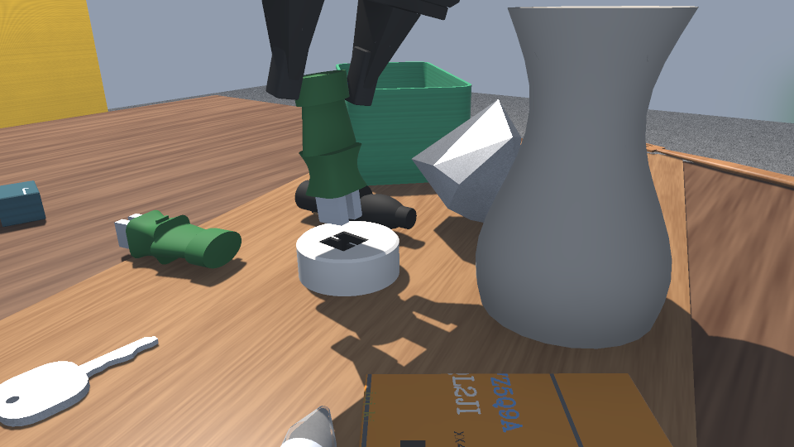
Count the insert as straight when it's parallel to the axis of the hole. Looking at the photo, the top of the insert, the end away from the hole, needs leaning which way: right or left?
right

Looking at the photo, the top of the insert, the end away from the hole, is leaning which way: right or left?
left

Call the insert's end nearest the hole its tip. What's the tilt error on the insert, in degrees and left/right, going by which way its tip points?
5° right

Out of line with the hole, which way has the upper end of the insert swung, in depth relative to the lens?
Away from the lens

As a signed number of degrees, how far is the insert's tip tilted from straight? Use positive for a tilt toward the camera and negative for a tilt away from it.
+2°

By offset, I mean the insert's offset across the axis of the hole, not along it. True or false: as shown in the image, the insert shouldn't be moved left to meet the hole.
True

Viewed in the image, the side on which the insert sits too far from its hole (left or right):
Left

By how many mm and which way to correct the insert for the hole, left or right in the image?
0.8 mm right

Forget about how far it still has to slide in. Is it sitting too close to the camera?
Yes

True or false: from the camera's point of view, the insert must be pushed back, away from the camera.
True

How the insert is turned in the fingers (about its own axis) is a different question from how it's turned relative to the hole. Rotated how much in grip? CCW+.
+7°
